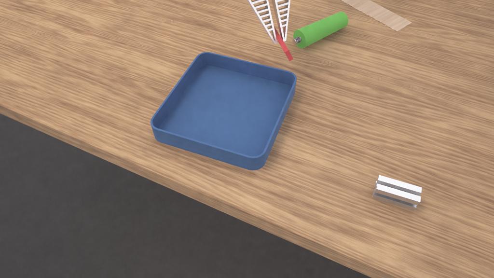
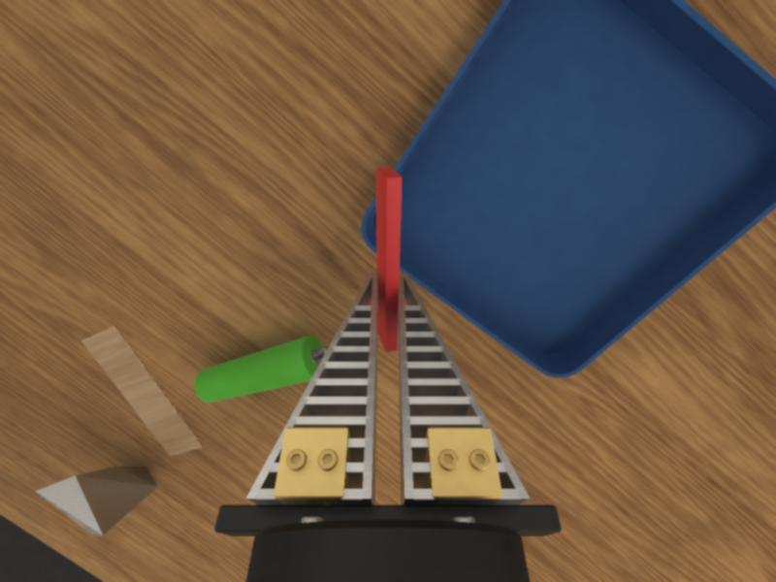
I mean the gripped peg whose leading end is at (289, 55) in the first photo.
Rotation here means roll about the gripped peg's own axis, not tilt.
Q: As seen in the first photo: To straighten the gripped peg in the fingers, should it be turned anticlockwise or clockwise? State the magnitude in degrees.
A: 16° clockwise
